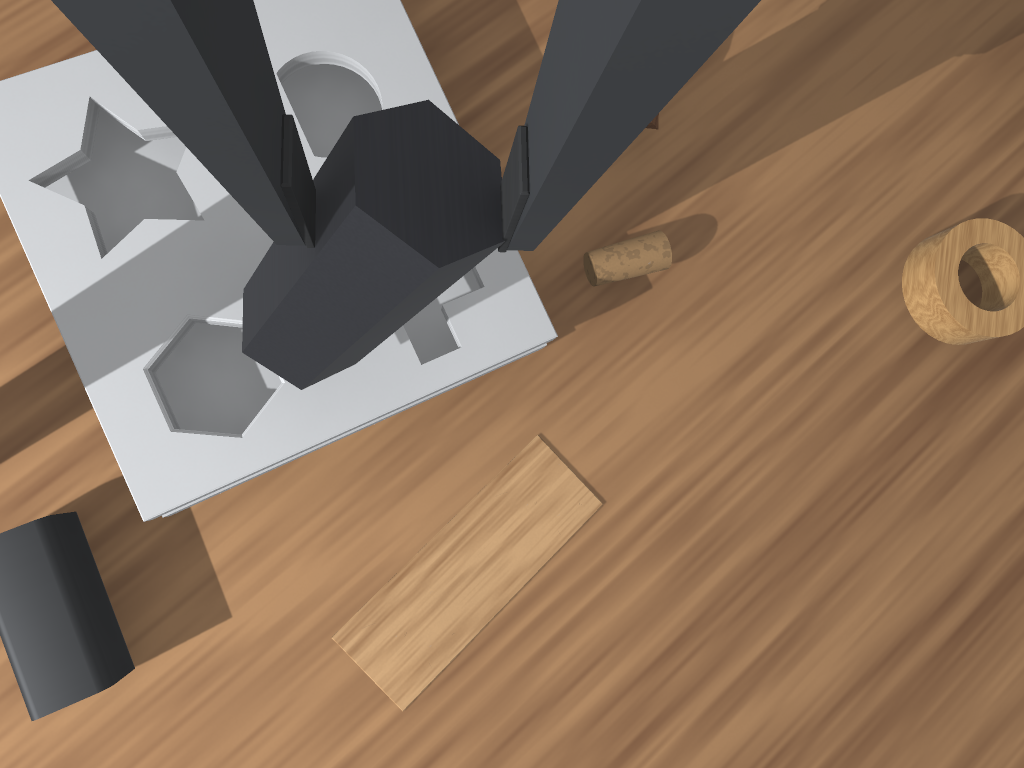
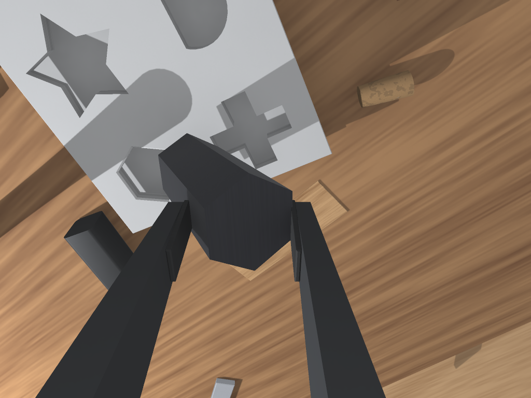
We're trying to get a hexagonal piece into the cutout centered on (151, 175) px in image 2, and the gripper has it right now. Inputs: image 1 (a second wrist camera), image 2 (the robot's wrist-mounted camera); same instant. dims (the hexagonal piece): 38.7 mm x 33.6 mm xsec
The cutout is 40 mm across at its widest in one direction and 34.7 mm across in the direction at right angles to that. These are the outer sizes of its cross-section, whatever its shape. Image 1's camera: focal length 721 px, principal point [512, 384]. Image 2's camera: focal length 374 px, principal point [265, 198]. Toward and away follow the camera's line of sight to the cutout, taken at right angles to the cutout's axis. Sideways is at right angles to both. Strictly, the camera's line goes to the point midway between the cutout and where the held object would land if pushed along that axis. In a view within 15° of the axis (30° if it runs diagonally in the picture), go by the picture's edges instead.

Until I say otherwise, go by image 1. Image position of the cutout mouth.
[214, 375]
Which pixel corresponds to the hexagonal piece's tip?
[301, 327]
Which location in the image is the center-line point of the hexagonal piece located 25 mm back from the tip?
[329, 296]
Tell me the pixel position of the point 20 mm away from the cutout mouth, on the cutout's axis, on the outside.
[197, 367]
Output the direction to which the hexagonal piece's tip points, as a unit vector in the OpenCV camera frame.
[-0.54, 0.28, 0.79]
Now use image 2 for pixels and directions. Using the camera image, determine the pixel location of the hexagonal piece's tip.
[190, 167]
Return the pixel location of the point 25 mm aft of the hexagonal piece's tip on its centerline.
[203, 179]
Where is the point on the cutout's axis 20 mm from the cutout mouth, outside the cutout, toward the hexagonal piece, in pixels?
[142, 191]
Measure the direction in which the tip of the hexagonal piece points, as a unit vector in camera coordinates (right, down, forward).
[-0.42, -0.31, 0.85]
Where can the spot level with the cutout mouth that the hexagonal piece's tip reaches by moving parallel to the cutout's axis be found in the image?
[194, 156]
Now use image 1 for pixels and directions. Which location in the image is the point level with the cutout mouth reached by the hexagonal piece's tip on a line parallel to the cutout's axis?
[307, 336]
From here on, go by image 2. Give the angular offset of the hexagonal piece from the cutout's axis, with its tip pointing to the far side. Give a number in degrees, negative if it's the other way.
21
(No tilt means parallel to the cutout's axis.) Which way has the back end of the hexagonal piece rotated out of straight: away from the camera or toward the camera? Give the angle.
Toward the camera, 21°
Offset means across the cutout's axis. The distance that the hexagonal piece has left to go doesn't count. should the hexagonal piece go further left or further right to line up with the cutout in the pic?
further left
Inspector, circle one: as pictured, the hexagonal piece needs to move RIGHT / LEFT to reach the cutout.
Left
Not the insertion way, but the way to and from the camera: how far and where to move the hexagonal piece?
24.1 mm farther from the camera
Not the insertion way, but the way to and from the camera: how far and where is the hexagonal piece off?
24.1 mm too close to the camera
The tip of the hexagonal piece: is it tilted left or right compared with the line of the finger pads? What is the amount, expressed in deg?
25° left
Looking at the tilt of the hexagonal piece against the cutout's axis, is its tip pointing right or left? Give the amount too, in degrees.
16° left
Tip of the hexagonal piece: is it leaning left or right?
Left.
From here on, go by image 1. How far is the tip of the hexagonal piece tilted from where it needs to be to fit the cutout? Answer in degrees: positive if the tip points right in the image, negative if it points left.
-24°
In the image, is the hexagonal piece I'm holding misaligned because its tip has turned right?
No
